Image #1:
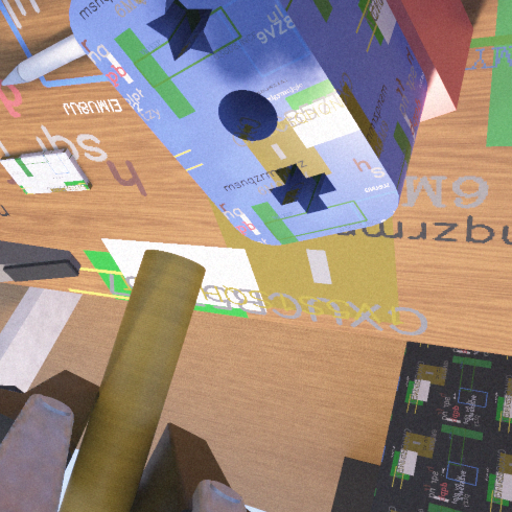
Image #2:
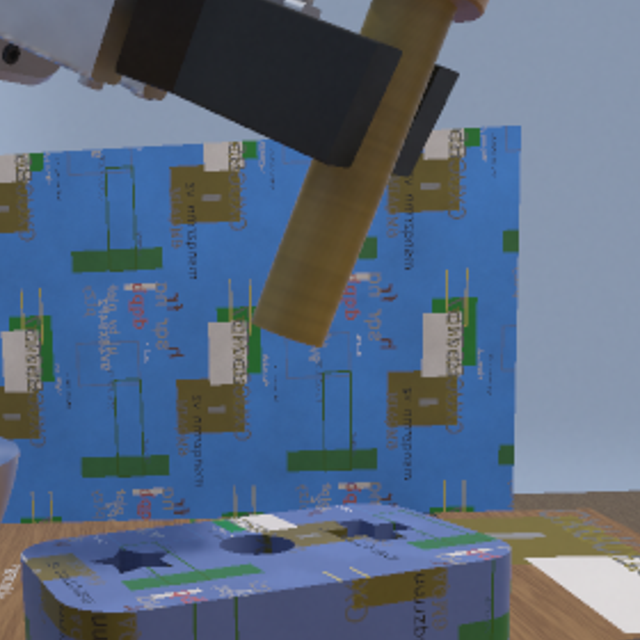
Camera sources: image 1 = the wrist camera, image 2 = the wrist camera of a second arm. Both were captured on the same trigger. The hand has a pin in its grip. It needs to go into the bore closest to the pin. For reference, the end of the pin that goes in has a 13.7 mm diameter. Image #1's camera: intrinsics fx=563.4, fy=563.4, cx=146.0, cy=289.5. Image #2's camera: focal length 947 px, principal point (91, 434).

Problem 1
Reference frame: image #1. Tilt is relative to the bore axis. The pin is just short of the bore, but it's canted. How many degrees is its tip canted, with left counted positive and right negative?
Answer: +8°
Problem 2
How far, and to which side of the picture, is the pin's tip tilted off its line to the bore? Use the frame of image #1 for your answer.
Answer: 8° to the left
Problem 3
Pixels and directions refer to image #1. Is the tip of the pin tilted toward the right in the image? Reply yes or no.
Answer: no
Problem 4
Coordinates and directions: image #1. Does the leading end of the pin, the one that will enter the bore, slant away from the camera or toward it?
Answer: toward
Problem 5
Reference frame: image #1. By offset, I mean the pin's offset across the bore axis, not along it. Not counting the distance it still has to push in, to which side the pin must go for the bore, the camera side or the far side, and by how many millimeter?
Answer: To the camera side, 7.1 mm.
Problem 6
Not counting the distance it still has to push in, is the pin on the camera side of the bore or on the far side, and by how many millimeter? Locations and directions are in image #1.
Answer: On the far side, 7.1 mm.
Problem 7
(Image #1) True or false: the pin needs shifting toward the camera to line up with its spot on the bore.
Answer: True
